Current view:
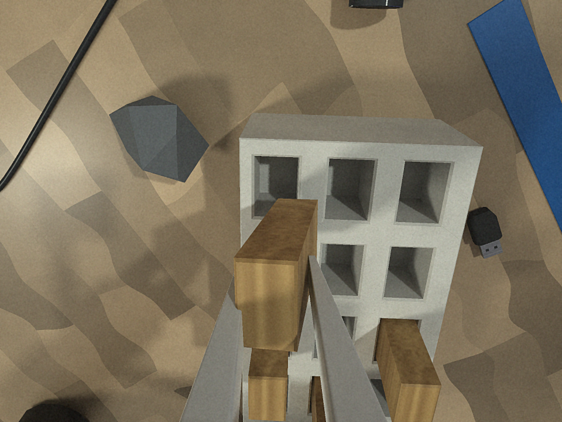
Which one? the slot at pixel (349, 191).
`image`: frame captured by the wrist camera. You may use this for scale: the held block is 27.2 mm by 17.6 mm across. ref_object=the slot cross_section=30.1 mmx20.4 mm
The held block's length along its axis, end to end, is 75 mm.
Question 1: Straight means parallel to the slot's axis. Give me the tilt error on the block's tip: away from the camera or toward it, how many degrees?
Away from the camera, 11°
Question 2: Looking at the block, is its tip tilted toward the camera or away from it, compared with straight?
away
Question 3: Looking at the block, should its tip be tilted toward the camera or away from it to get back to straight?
toward
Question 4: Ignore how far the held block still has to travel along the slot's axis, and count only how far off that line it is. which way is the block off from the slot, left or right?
left
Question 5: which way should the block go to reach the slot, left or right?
right
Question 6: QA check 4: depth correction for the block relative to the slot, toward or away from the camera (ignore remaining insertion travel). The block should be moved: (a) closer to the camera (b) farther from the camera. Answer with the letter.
a
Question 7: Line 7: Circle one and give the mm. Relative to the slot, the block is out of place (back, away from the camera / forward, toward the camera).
Back, away from the camera, 8.6 mm
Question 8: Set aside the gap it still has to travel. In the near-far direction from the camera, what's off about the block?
It's too far from the camera.
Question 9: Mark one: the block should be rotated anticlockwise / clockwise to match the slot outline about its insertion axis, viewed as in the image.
clockwise
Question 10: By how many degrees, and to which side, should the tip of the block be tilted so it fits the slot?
5° to the left
